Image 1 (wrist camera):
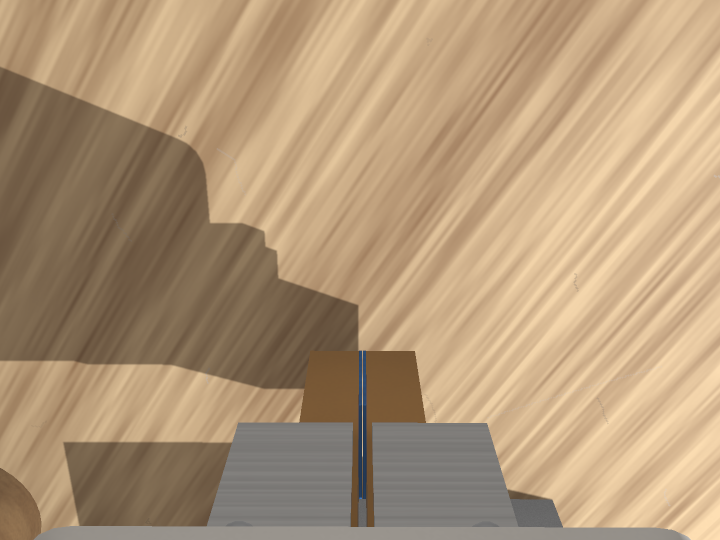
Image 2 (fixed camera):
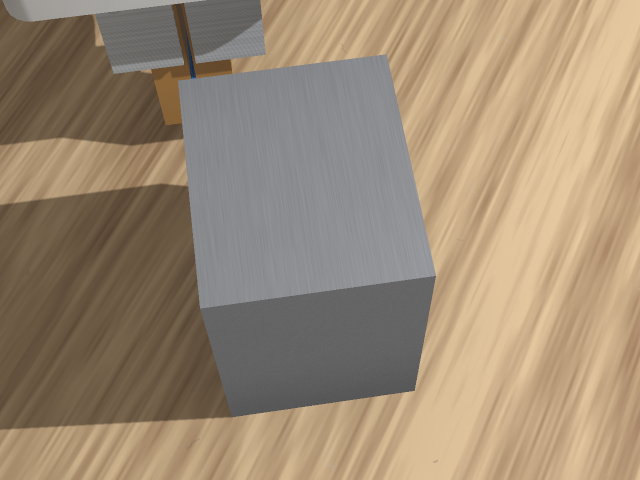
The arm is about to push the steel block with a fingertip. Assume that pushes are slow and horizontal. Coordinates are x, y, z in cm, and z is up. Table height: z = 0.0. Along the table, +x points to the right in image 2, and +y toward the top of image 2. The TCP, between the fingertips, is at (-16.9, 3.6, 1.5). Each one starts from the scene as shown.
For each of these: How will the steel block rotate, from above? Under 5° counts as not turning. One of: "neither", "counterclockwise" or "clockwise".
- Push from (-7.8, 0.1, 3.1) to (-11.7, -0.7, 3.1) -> counterclockwise
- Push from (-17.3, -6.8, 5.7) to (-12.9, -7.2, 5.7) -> counterclockwise
